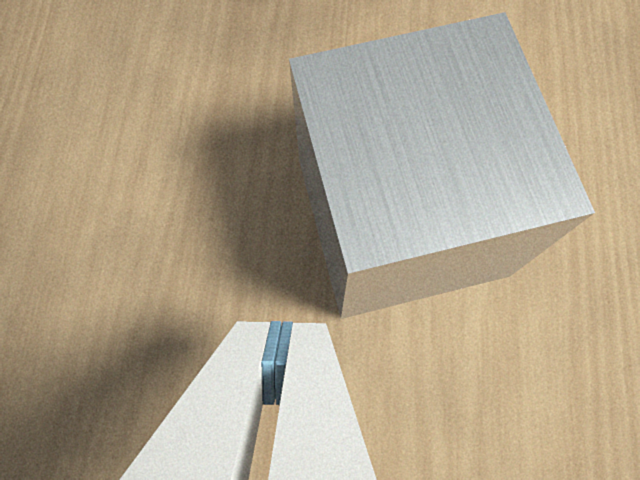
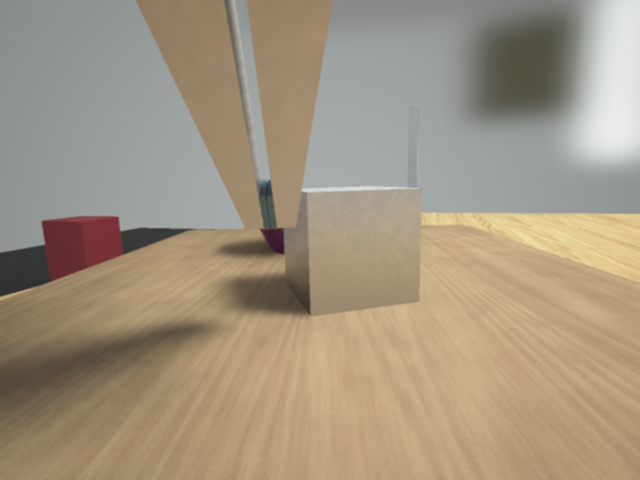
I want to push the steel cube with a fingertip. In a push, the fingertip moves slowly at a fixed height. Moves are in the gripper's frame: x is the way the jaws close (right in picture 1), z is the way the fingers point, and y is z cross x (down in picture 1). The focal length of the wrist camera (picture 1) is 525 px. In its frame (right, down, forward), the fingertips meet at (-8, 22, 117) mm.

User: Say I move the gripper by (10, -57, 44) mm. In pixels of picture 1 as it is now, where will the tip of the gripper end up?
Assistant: (332, 65)

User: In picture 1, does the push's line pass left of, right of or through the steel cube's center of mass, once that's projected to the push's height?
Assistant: Left of it

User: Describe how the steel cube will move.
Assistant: It slides, and turns clockwise by about 15° (seen from above).
